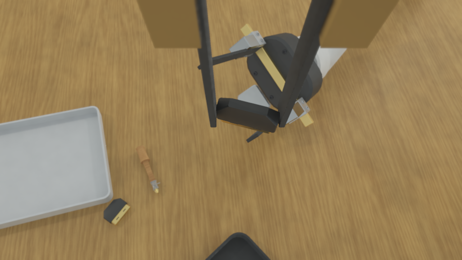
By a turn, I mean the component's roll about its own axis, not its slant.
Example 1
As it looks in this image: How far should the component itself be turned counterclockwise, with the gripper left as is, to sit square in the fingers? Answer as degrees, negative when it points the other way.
15
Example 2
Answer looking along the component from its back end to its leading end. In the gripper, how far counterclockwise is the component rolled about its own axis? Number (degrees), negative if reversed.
-15
